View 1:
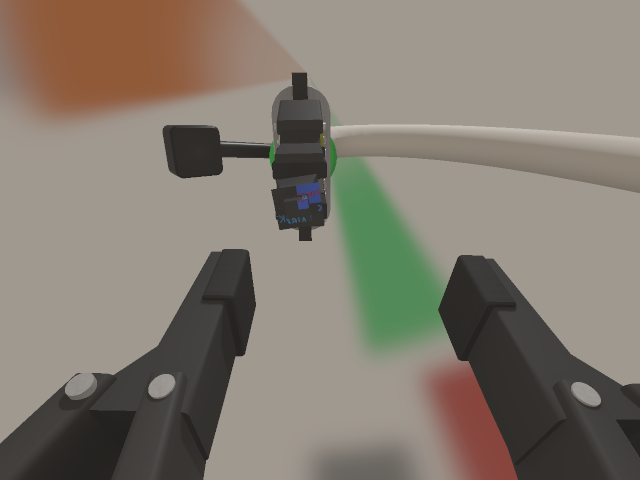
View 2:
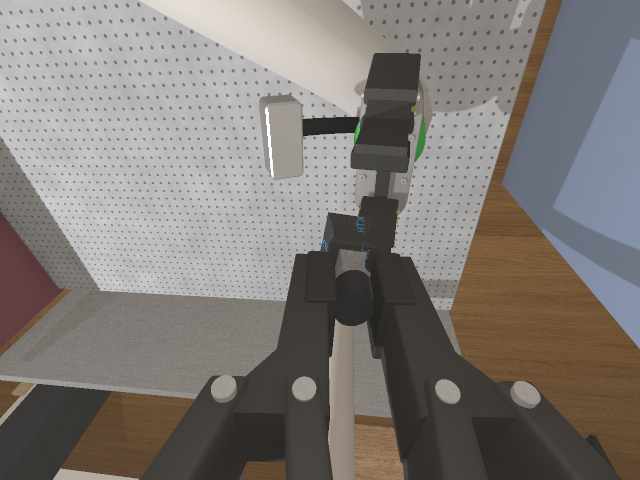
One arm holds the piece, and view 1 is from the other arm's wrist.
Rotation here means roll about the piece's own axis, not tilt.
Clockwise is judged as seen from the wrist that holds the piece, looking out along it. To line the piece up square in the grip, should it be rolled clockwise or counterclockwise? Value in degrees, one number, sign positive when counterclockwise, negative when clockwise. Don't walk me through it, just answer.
7
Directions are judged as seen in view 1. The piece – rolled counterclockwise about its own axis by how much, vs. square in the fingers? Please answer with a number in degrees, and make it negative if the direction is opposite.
7
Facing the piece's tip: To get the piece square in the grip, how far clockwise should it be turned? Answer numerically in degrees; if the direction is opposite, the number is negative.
7
